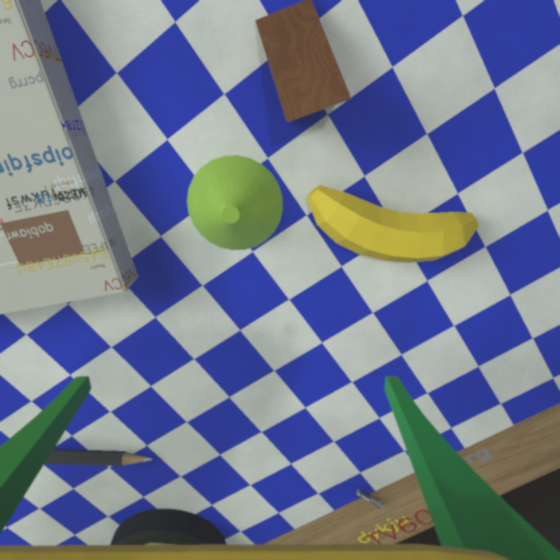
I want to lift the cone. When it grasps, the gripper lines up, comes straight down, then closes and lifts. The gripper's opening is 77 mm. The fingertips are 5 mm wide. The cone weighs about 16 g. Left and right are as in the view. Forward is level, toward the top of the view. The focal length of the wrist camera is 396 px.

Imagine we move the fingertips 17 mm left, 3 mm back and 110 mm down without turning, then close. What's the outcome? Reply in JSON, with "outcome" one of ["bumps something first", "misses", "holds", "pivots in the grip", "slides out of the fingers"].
{"outcome": "misses"}

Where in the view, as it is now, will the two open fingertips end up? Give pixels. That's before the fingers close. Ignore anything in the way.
(150, 255) and (298, 255)

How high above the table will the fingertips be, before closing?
13 mm
